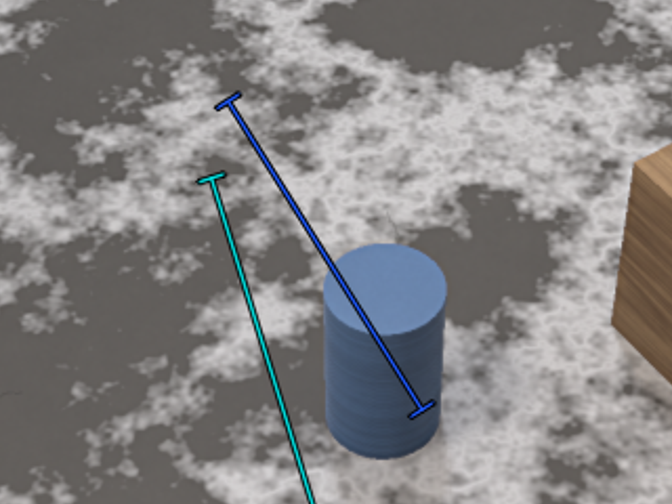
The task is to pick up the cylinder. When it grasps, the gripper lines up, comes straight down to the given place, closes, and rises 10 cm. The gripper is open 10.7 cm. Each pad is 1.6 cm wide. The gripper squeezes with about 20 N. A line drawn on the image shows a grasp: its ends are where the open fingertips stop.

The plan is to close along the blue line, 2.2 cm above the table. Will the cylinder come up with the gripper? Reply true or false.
true
